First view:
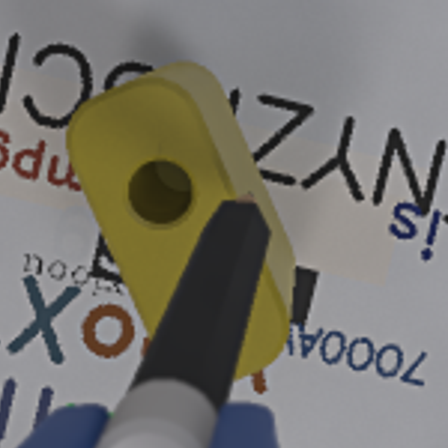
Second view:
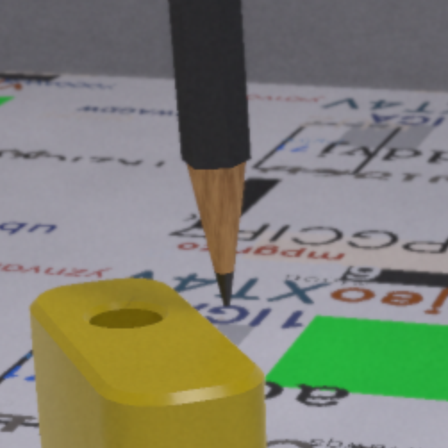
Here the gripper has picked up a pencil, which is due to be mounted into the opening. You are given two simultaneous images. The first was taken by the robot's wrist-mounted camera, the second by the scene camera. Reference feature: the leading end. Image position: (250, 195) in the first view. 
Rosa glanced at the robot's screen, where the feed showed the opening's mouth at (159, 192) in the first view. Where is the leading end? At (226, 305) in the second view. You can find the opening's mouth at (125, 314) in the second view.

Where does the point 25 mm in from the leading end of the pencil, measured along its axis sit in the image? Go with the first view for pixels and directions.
(236, 233)
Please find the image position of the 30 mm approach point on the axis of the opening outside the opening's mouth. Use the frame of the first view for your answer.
(134, 224)
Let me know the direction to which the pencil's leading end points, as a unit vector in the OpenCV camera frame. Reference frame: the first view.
[-0.02, -0.16, 0.99]
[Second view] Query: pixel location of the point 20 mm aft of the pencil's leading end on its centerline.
(217, 178)
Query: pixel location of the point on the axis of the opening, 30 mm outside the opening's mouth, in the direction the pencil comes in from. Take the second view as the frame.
(113, 118)
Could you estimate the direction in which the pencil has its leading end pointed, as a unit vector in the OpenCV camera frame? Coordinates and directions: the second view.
[0.03, 0.87, 0.49]
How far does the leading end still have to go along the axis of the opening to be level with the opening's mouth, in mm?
1.5 mm
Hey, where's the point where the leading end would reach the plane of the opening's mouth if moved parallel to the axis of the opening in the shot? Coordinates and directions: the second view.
(227, 314)
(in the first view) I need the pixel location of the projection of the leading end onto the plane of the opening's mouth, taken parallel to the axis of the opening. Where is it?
(250, 194)
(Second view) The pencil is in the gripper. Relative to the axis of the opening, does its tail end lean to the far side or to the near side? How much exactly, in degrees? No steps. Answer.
Near side, 4°
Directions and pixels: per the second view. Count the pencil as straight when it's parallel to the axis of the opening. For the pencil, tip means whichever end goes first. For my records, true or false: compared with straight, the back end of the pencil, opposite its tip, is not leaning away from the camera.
True
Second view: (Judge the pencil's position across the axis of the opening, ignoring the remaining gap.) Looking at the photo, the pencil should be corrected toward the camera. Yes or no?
No
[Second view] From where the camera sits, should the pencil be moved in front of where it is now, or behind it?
behind
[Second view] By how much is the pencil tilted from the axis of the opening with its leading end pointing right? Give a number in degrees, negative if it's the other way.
2
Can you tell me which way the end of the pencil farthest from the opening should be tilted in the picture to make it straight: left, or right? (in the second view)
Right
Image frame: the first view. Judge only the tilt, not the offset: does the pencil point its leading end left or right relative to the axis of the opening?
Right
